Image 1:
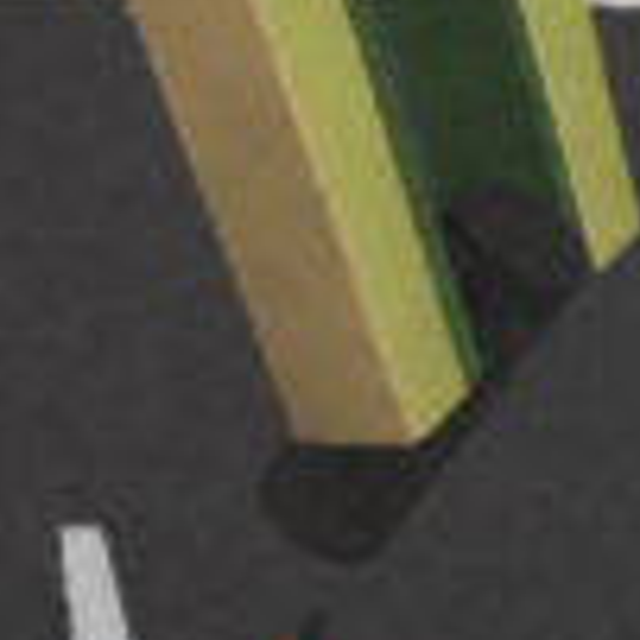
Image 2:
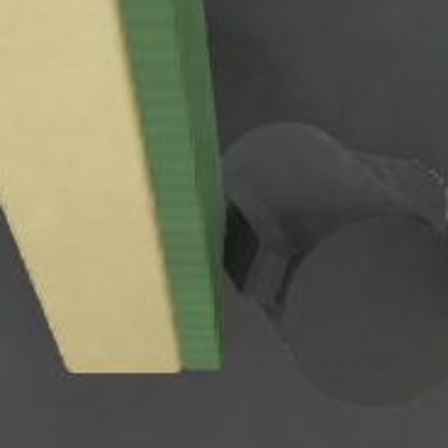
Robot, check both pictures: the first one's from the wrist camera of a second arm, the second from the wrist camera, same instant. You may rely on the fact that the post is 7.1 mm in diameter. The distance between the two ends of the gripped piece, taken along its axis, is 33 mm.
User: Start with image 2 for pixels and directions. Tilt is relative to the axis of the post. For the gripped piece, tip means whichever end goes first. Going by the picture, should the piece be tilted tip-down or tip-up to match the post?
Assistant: tip-down
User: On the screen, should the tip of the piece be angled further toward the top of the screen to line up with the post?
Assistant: No
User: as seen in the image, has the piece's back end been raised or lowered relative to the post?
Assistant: it's been lowered.
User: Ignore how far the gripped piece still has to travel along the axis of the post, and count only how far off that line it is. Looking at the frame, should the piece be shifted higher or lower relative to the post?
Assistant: Lower
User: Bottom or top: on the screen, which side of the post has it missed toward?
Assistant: top
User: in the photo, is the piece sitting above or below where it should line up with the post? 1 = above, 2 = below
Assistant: 1
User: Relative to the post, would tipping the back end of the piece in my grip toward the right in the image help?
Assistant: No
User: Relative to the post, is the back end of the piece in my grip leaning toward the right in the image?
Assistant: Yes
